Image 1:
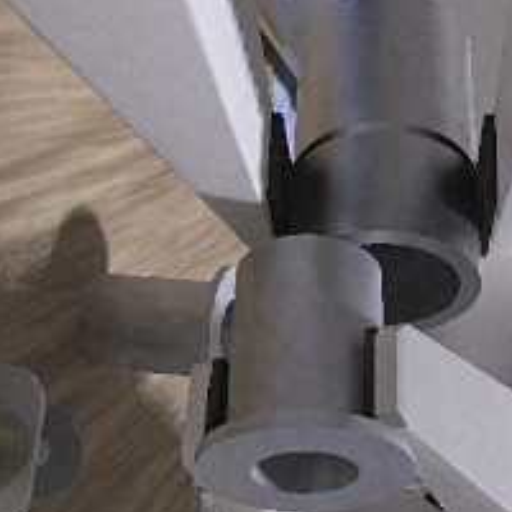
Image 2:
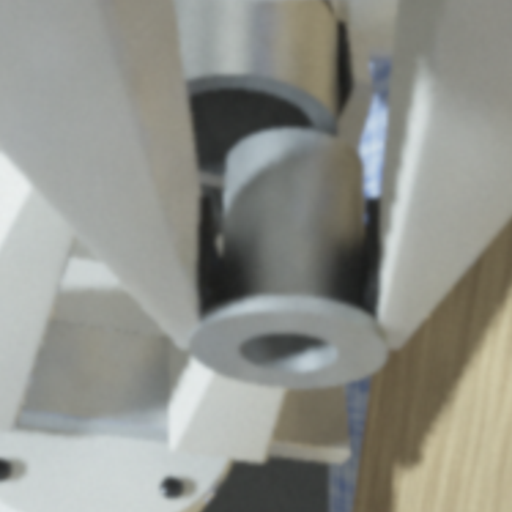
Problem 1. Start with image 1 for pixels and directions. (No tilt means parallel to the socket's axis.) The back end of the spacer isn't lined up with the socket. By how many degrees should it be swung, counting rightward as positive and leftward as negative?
-2°
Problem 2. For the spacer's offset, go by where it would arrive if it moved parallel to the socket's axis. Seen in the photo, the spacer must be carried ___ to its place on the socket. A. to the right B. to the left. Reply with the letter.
A
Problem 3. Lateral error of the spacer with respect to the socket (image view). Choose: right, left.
Left
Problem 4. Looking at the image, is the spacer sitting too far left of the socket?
Yes
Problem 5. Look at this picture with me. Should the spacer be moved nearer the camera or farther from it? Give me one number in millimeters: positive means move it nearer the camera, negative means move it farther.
-3 mm
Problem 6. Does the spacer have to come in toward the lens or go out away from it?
out
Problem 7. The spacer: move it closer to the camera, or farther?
Farther
